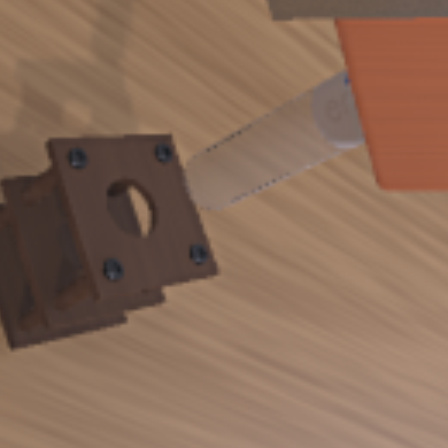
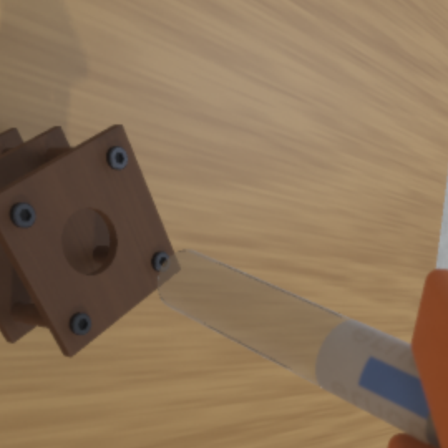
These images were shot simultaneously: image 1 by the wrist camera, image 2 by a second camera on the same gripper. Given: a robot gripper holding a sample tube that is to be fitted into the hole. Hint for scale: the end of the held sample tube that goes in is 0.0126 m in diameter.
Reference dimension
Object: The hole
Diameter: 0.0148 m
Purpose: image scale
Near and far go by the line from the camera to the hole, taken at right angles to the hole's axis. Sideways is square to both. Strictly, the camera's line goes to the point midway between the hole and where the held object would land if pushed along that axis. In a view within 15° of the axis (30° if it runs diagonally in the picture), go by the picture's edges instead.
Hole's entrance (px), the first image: [132, 207]
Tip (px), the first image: [207, 182]
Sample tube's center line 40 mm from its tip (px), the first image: [323, 122]
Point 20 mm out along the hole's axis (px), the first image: [184, 172]
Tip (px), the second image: [181, 278]
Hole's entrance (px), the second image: [90, 241]
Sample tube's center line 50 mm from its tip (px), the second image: [366, 367]
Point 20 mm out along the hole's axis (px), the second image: [153, 248]
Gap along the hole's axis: 27.4 mm
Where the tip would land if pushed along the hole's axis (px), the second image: [93, 267]
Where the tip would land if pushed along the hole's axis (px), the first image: [132, 229]

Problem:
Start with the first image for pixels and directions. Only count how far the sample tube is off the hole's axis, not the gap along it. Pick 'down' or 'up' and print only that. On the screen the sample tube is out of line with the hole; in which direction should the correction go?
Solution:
up

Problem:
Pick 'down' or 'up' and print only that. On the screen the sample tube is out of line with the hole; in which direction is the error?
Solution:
down

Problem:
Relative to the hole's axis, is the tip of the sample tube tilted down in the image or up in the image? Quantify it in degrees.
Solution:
Up, 2 degrees

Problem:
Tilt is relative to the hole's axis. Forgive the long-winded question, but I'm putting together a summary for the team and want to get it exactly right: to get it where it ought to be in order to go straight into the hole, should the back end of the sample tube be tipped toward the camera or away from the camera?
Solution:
Away

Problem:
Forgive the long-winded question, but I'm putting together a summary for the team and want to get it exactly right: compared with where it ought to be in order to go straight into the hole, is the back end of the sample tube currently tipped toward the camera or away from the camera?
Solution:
Toward

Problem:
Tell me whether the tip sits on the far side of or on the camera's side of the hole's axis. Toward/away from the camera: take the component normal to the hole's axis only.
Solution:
Camera's side

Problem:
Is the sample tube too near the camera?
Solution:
Yes

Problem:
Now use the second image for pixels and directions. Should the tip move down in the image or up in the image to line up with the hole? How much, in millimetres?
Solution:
Up, 5.5 mm

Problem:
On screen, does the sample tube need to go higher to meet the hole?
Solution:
Yes

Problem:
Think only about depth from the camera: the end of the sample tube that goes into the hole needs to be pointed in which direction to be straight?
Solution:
Toward the camera

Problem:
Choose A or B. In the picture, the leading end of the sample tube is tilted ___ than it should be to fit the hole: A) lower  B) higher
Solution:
B

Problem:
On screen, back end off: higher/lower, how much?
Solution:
Lower, 12°
